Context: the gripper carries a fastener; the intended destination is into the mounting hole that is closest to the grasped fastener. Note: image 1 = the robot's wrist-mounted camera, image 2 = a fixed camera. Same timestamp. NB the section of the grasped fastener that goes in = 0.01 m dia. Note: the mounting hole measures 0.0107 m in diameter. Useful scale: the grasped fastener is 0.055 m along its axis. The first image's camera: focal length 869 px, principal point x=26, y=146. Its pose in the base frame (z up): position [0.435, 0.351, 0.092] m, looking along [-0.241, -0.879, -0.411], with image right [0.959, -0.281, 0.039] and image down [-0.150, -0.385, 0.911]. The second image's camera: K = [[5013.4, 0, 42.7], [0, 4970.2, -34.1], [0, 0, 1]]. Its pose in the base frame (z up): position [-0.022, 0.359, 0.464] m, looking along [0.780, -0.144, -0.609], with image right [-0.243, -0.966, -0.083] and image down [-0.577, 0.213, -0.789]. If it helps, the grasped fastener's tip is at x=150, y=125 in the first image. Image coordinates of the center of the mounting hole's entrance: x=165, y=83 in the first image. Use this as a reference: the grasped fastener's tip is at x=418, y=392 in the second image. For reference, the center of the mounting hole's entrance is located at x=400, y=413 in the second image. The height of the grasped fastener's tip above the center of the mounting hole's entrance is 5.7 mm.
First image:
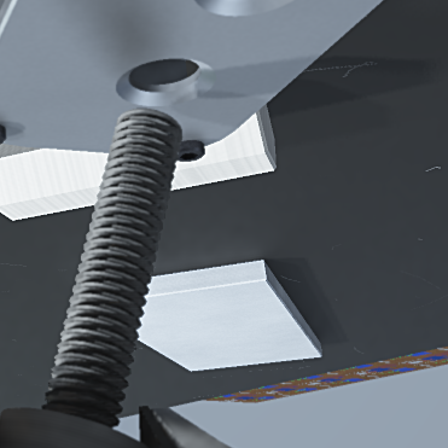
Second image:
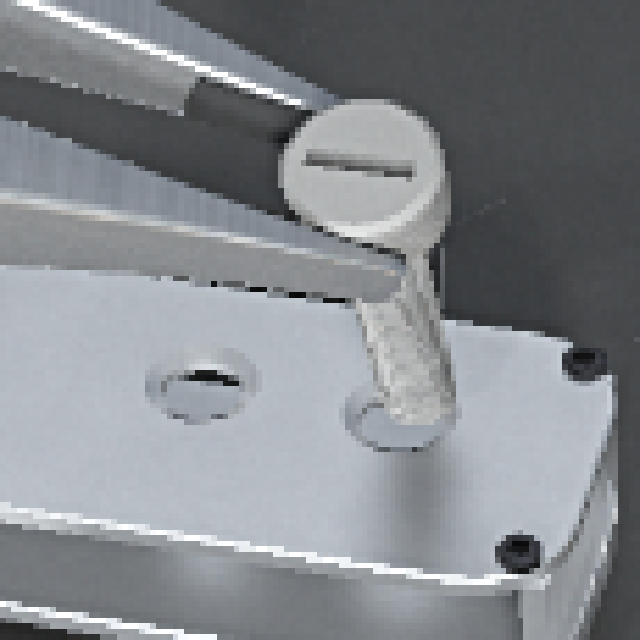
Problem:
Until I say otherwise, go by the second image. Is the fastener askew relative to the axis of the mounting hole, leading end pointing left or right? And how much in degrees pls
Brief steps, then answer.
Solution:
Leading end at x=418, y=392
50 mm back along its center line: x=366, y=185
If it were straight, that would be at x=402, y=84
The difference has a component of 41.7 px left
At about 8.53 px/mm, that's 41.7 / 8.53 = 4.9 mm
Its tail end leans asin(4.9 / 50) = 6° that way, so its leading end points right
Answer: right, 6°

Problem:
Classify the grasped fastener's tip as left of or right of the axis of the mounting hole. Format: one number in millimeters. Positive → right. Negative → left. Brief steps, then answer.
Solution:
Leading end at x=418, y=392, mounting hole at x=400, y=413
Gap along the axis ≈ 5.7 mm
Pushed straight in, it lands at x=420, y=425
Its miss has a component of 18.9 px right
Scale that way ≈ 7.99 px/mm
Offset = 18.9 / 7.99 = 2.4 mm
Answer: 2.4

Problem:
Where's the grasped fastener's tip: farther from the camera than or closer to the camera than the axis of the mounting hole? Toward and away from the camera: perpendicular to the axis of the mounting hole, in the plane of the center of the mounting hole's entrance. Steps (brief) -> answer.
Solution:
The second image: leading end at x=418, y=392, mounting hole at x=400, y=413
The first image: leading end at x=150, y=125, mounting hole at x=165, y=83
Let g be the gap along the axis, d the offset away from the second image's camera, and s the offset to the right in the second image
s ≈ 2.4 mm
In the second image it looks 2.4 mm out along the axis: 0.73 g + 0.68 d = 2.4
In the first image it looks -2.9 mm across the axis (right is positive): 0.98 d - 0.18 s = -2.9
Solving: g = 5.6 mm, d = -2.5 mm
Answer: closer

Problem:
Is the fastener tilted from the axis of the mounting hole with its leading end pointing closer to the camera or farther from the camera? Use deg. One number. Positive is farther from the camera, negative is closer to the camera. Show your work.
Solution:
If it were straight, the fastener would be seen about 47° from end-on
It's seen about 30° from end-on
Its tail end leans 47 - 30 = 17° closer to the camera, so its leading end points farther from the camera
Answer: 17
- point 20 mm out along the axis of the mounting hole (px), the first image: x=180, y=211
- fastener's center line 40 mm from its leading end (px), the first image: x=86, y=390
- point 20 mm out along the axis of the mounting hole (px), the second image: x=394, y=294
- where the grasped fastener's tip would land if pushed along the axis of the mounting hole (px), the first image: x=146, y=91
